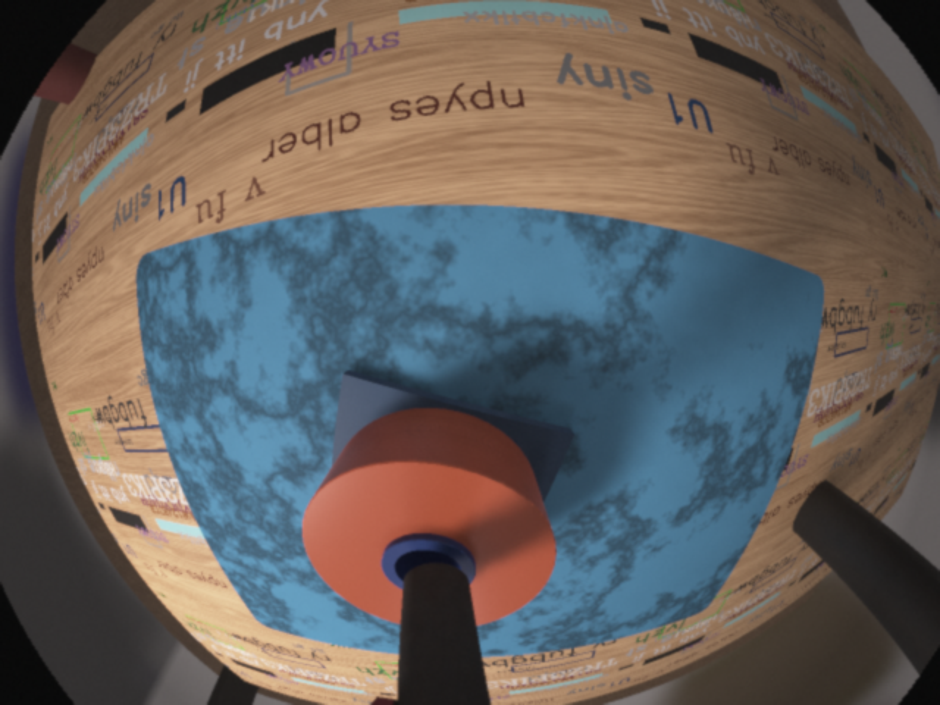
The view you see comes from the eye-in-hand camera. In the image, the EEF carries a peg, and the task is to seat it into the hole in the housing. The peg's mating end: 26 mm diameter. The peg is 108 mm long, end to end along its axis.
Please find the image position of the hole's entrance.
(428,571)
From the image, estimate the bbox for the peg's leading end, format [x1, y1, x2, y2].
[403, 563, 469, 605]
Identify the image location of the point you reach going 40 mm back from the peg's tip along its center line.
(441,670)
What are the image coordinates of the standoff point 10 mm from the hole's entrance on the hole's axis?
(426,590)
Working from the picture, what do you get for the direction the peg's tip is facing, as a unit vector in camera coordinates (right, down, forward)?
[-0.15, -0.16, 0.98]
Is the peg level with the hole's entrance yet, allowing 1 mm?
No
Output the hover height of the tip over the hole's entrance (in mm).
9.4 mm
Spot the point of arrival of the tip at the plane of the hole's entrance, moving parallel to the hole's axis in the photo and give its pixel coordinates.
(437,568)
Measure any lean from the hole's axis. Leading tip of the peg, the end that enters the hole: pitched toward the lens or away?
Away
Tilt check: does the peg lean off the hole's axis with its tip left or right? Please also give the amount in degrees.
Left, 4 degrees
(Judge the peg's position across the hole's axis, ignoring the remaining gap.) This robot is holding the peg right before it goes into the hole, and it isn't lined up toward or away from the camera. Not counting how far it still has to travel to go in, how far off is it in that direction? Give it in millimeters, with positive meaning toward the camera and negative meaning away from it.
+2.9 mm
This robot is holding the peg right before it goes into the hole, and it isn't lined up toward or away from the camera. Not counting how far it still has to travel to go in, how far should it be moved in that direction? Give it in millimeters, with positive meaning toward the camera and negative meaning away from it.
-2.9 mm
